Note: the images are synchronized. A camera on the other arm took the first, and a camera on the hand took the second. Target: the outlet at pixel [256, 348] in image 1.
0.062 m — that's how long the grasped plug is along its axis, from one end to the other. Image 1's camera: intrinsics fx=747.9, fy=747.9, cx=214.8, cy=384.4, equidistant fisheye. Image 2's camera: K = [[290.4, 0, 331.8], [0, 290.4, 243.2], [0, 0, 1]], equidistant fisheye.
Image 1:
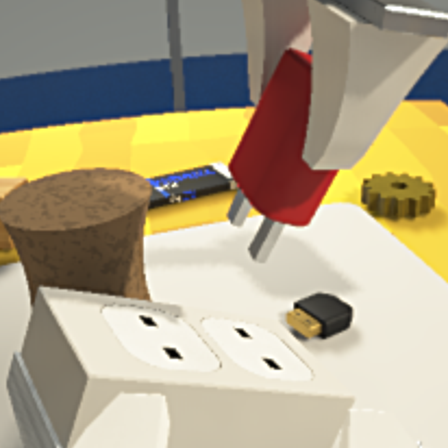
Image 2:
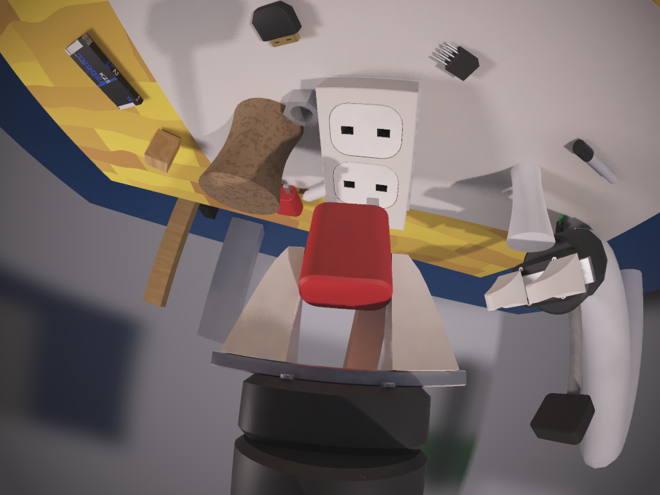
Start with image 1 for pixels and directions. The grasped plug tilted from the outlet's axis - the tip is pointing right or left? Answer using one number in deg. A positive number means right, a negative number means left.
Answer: -6
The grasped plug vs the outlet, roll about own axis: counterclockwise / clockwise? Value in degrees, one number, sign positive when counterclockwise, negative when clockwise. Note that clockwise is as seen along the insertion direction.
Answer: -4
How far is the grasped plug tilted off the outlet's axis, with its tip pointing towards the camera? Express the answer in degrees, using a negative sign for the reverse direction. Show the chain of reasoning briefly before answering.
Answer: If it were straight, the grasped plug would be seen about 77° from end-on
It's seen about 68° from end-on
Its back end leans 77 - 68 = 9° closer to the camera, so its tip points farther from the camera
Answer: -9
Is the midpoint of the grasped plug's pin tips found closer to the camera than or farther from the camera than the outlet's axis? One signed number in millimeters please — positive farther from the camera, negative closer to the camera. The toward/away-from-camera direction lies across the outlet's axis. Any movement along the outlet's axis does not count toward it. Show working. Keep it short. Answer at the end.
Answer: Image 1: tip at (244, 239), outlet at (256, 348)
Image 2: tip at (352, 198), outlet at (365, 131)
Let g be the gap along the axis, d the offset away from image 1's camera, and s the offset to the right in image 1
s ≈ -18.0 mm
In image 1 it looks 31.1 mm out along the axis: 0.93 g + 0.36 d + 0.01 s = 31.1
In image 2 it looks 8.8 mm across the axis (right is positive): -0.97 d + 0.24 s = 8.8
Solving: g = 38.9 mm, d = -13.5 mm
Answer: -13.5
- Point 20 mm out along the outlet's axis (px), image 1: (277, 299)
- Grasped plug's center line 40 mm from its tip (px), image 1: (298, 133)
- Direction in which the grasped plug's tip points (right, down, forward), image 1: [-0.40, 0.73, 0.55]
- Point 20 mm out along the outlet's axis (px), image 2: (358, 145)
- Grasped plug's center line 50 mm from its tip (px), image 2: (346, 272)
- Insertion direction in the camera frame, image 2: [0.27, -0.69, 0.67]
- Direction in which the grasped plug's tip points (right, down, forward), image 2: [0.09, -0.72, 0.69]
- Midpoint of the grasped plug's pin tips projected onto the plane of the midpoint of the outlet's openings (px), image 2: (365, 163)
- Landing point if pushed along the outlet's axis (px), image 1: (204, 341)
